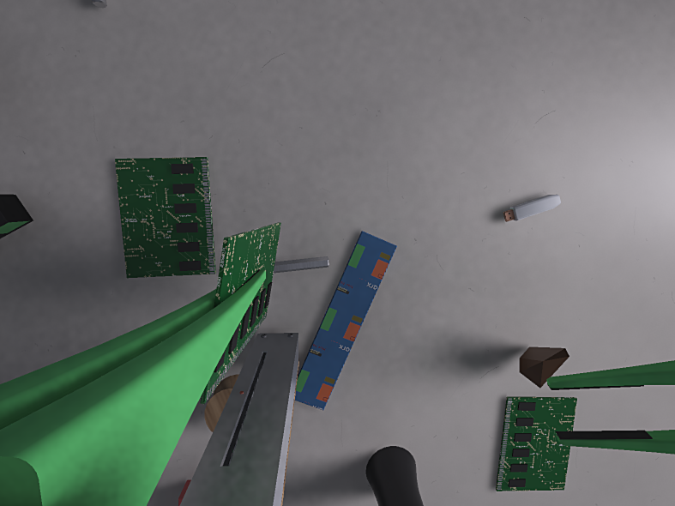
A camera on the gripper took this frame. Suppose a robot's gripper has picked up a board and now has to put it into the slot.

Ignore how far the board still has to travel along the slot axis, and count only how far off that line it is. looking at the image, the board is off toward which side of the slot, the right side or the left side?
the left side
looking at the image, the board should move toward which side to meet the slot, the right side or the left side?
the right side
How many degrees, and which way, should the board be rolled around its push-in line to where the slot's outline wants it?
5.5° counterclockwise.
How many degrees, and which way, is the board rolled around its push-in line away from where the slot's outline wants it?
5.5° clockwise.
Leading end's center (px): [242, 348]
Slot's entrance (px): [250, 392]
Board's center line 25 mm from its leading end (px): [249, 301]
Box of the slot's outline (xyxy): [223, 352, 266, 461]
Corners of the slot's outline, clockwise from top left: [262, 352], [266, 352], [229, 460], [223, 461]
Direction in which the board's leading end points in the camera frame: [-0.17, 0.98, 0.08]
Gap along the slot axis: 24.4 mm
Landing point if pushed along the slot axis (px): [242, 393]
